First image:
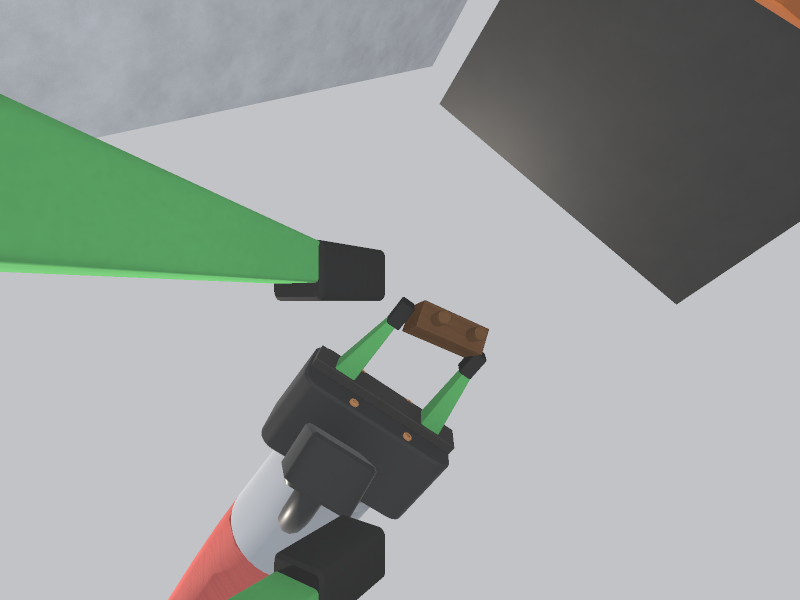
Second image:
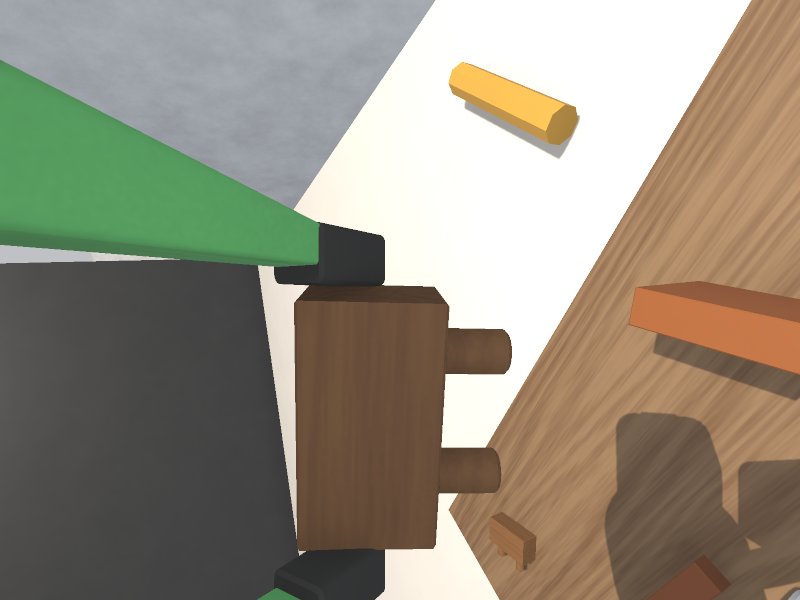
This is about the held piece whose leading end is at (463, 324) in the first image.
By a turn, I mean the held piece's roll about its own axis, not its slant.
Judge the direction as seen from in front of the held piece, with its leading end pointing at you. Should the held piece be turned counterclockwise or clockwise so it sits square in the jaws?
Clockwise
